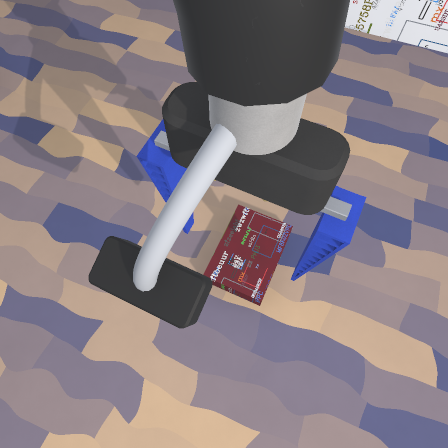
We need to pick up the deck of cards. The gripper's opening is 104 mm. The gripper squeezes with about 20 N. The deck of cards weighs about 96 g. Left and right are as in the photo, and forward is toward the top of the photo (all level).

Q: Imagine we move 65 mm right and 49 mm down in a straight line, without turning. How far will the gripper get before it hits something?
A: All the way
